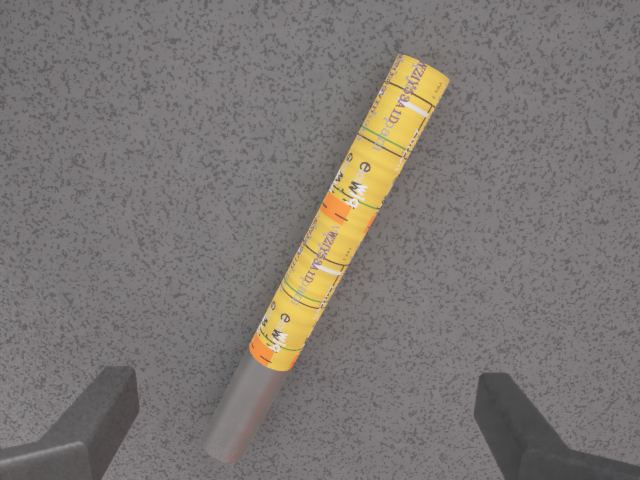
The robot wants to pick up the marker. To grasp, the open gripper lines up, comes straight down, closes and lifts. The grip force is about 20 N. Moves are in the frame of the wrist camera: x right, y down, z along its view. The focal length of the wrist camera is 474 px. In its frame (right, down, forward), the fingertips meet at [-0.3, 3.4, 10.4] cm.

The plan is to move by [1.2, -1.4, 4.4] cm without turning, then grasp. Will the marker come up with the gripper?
No.

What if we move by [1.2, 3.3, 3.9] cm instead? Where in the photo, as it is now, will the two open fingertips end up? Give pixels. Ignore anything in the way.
[226, 459] and [472, 462]

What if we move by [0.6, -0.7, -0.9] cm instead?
[150, 370] and [521, 377]

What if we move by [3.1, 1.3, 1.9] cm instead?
[288, 417] and [572, 421]

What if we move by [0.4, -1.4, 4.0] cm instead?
[202, 304] and [446, 308]

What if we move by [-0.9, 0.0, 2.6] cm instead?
[142, 360] and [412, 365]

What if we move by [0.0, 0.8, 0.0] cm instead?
[137, 428] and [476, 433]
